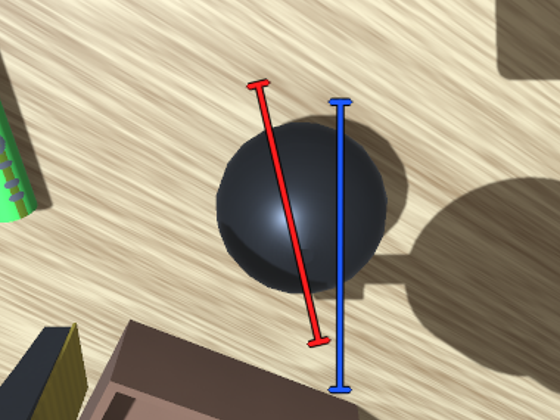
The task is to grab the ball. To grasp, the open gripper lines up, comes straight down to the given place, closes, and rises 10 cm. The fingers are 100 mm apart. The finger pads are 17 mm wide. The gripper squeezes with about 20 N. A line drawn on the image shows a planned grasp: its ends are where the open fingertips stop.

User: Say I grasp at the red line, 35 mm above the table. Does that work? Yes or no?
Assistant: Yes
